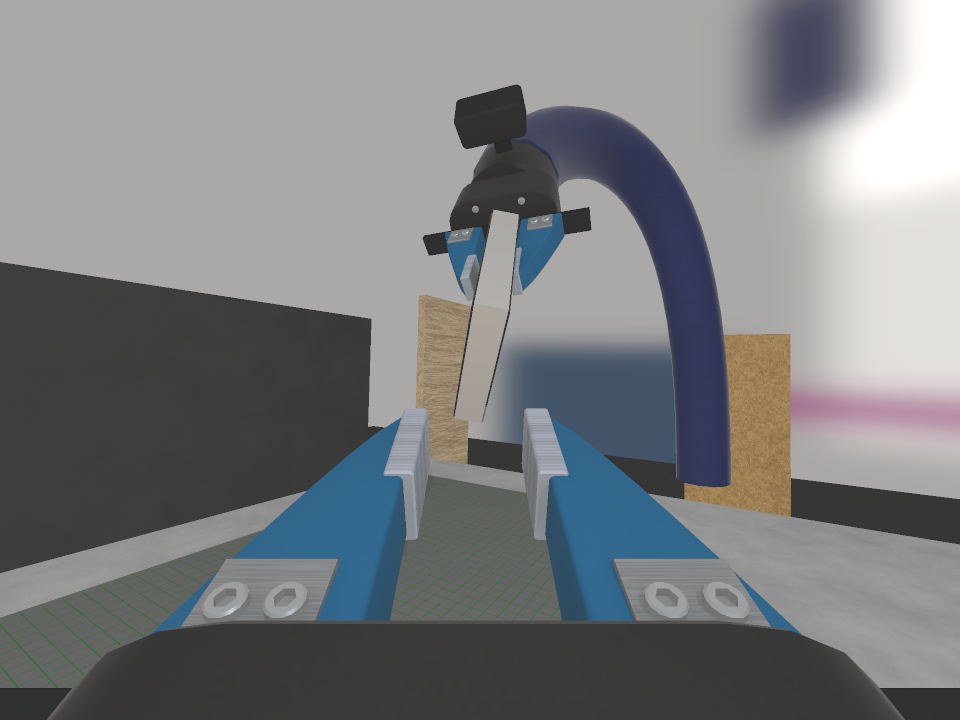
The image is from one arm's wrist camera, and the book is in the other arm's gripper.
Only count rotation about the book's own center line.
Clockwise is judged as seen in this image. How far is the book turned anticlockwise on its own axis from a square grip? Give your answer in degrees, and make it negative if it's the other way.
-23
